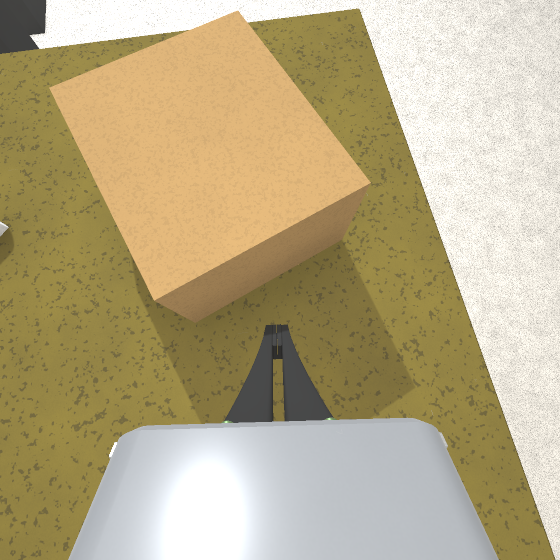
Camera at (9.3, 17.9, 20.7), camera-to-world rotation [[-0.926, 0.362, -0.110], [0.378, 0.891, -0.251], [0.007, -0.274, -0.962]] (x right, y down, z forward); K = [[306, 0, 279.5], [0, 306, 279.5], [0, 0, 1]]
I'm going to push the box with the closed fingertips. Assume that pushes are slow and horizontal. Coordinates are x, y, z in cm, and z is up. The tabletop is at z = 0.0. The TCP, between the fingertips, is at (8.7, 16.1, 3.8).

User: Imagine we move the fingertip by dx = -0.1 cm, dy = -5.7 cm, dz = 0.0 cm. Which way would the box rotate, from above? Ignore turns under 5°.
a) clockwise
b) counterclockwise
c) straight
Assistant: c

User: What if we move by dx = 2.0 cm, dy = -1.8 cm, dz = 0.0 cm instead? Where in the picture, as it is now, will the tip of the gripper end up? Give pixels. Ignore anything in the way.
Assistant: (232, 314)

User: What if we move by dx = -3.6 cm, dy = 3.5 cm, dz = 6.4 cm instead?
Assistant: (415, 367)
